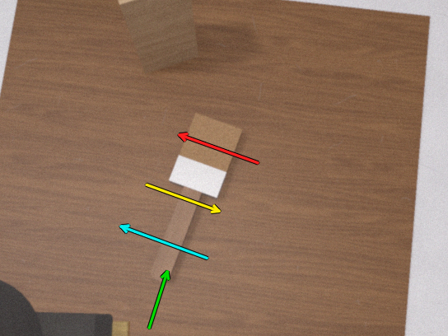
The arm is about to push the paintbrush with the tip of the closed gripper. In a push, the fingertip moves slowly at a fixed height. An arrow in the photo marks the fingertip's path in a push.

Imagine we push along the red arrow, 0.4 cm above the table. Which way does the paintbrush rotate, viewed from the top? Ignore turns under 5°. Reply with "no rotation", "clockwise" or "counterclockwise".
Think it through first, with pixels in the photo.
The push goes from (257, 162) to (179, 134).
In the photo, it goes mostly left.
The center of mass is at (195, 185).
The push's line passes above the center of mass.
Pushing left, above the center of mass, turns it counterclockwise.
Answer: counterclockwise
